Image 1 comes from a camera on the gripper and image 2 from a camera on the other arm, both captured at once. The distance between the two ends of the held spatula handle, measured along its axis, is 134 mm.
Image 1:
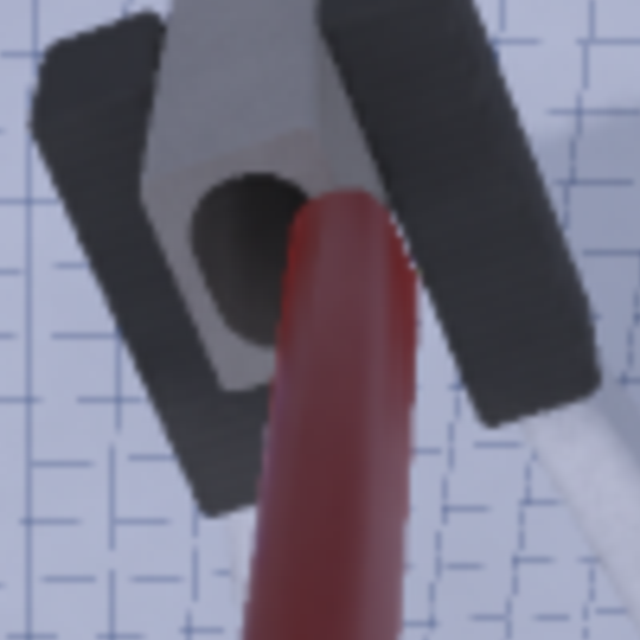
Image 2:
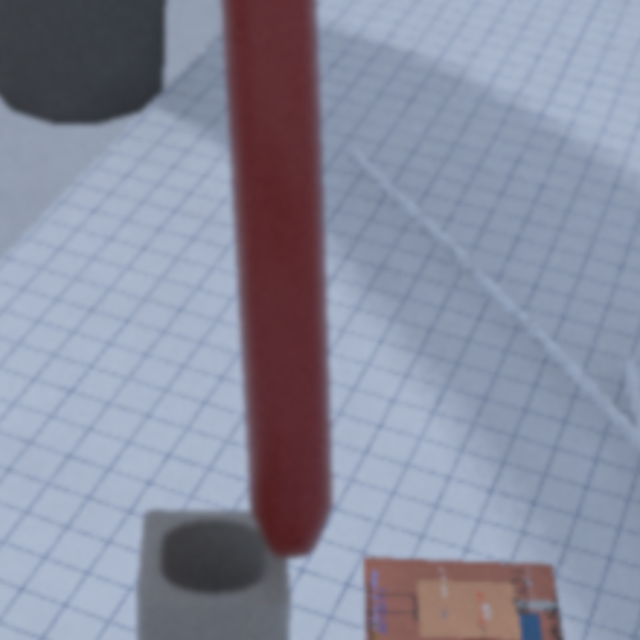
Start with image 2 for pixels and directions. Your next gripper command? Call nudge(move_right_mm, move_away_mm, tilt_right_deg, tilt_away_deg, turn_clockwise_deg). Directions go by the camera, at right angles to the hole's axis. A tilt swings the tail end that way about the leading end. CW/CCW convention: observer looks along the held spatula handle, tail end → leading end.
nudge(-5.9, -0.8, 4, 4, 0)
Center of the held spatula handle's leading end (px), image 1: [359, 230]
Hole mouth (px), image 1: [268, 262]
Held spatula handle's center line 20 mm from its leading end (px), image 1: [342, 410]
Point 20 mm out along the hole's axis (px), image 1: [258, 417]
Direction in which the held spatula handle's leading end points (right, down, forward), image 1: [0.05, -0.45, 0.89]
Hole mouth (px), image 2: [213, 555]
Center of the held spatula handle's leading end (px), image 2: [292, 537]
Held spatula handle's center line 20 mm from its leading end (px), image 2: [281, 296]
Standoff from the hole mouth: 1.2 mm
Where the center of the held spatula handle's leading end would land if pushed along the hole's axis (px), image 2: [291, 551]
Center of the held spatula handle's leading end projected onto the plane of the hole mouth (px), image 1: [359, 222]
